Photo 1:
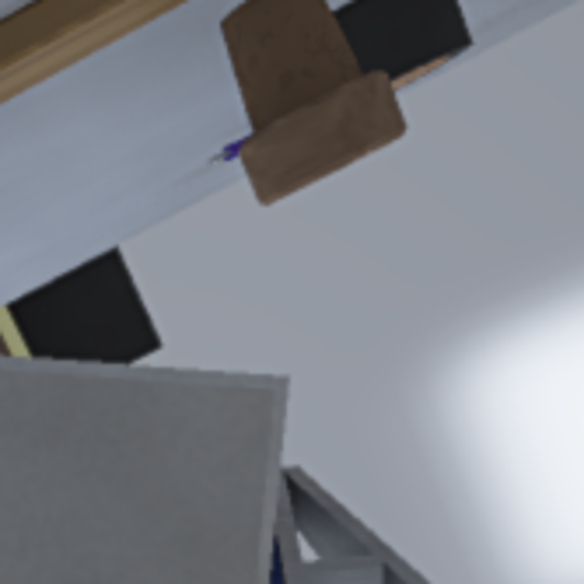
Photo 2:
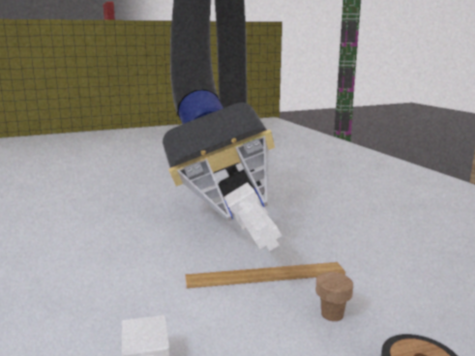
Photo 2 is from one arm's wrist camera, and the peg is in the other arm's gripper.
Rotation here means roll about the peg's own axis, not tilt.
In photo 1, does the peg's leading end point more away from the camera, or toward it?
Away
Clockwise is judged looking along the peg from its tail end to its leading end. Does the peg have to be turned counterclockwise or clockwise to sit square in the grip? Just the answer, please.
Counterclockwise
